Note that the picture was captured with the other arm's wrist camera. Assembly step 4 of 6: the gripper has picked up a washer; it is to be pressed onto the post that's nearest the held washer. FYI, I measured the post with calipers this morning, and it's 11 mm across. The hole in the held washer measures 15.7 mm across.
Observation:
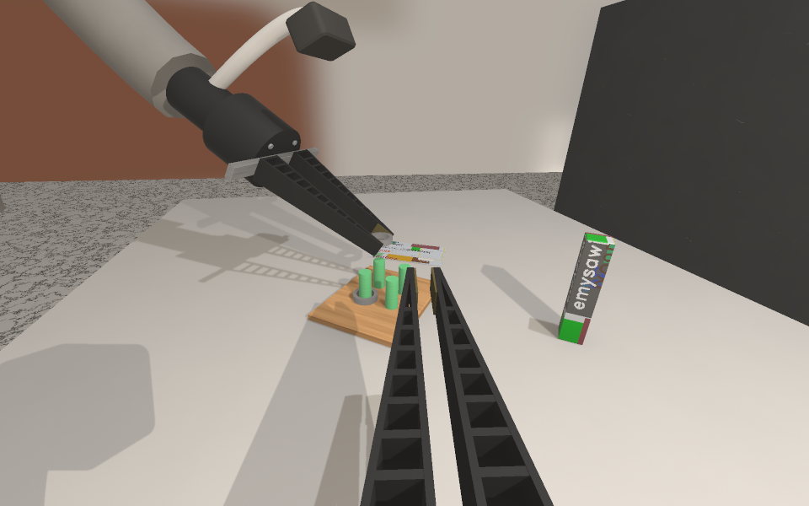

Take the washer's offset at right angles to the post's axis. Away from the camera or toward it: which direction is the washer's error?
Away from the camera.

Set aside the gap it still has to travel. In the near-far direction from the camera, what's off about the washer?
It's too far from the camera.
